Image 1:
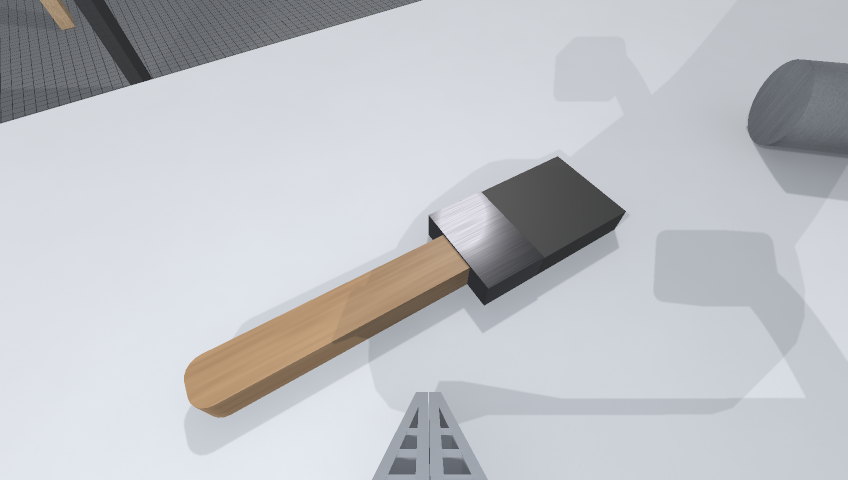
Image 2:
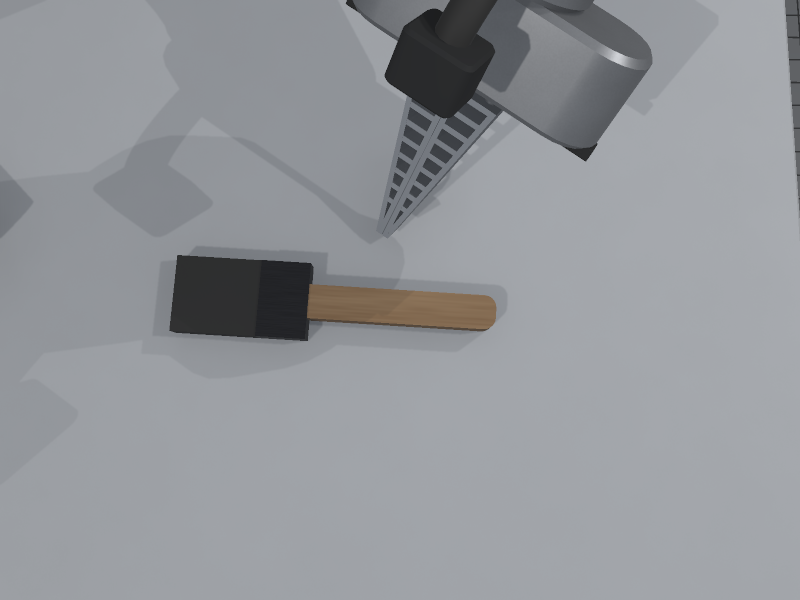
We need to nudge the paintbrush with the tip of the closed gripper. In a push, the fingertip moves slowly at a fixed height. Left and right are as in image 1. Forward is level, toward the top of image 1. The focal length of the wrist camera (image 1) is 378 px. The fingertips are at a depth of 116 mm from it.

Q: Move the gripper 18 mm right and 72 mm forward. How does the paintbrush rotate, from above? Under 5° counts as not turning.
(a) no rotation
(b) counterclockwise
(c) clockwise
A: a

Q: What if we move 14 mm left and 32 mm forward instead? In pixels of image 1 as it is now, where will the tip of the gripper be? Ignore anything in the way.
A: [390, 316]

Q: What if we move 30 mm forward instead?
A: [427, 321]

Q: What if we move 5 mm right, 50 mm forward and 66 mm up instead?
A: [446, 129]
